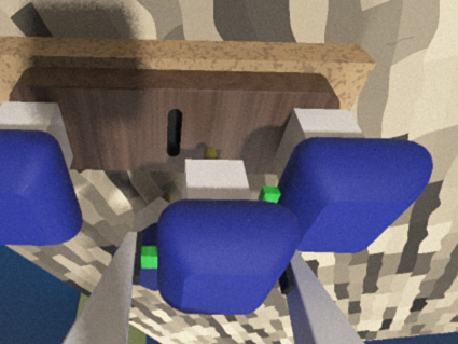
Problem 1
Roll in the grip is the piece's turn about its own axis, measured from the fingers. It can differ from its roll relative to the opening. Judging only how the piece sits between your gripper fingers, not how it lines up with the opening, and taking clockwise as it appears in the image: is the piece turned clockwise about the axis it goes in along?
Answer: No

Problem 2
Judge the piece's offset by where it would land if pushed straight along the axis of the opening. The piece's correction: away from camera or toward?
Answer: Toward the camera.

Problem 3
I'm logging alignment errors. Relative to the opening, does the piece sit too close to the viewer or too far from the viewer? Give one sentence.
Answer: It sits too far from the viewer.

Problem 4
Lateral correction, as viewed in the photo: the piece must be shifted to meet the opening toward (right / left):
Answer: Left

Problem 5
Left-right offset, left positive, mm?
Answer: -15.2 mm
